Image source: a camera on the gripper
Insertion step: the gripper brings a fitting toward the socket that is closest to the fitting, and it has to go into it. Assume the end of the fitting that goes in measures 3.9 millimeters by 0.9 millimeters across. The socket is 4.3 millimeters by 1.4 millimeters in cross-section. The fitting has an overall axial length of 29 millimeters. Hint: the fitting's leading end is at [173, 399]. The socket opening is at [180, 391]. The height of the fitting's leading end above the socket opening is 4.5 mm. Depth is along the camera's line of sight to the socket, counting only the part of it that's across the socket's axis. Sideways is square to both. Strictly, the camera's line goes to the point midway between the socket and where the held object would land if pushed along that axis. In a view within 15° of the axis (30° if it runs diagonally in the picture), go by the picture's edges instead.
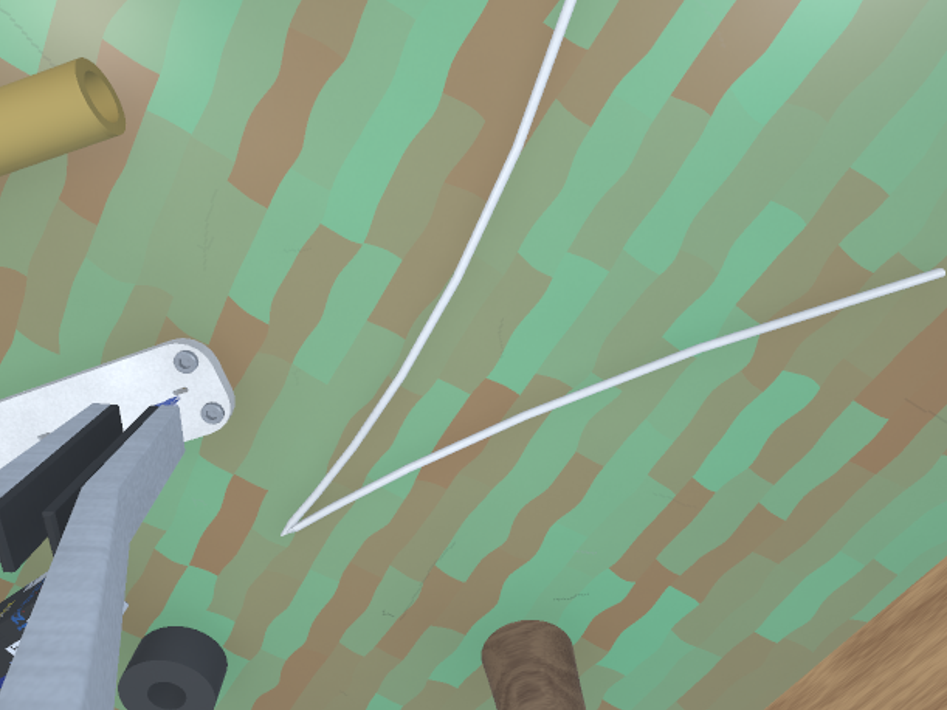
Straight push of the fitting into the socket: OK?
Yes. It's lined up and straight, so guide it straight in.
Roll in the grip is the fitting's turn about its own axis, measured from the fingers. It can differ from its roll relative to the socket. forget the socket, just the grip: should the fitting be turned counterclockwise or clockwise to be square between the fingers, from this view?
clockwise
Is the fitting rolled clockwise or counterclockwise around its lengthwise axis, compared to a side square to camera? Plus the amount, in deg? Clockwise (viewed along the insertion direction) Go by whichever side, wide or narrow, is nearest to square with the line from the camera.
Can't tell exactly from this view: probably between 41.0° clockwise and 13.0° clockwise. A closer look or another angle would help.
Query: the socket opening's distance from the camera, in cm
14.6 cm
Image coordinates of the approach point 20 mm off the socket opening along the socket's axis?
[145, 428]
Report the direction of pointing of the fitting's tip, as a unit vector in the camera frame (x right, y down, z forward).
[0.02, -0.36, 0.93]
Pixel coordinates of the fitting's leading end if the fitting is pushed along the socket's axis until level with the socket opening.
[180, 391]
